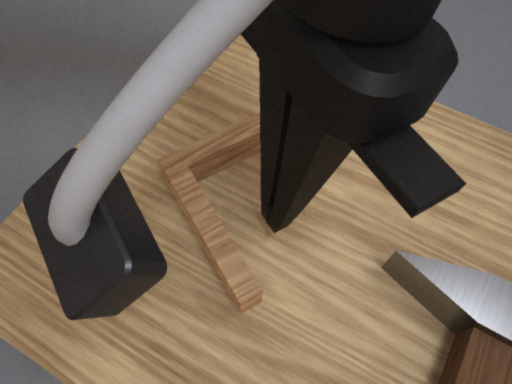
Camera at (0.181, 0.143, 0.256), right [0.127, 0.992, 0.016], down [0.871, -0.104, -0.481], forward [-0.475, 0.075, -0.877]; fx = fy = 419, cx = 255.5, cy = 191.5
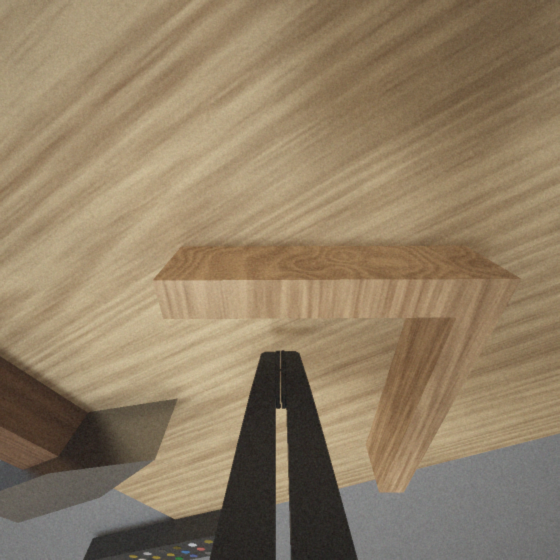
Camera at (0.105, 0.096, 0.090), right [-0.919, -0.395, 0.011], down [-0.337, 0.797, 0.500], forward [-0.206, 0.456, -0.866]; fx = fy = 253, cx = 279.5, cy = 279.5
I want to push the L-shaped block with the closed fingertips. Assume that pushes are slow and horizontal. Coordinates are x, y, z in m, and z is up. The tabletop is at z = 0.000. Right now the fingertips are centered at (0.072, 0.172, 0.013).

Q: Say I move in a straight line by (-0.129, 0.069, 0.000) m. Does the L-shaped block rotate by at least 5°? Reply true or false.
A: true

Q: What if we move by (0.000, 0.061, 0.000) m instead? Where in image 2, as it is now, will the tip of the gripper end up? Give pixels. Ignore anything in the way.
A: (235, 431)
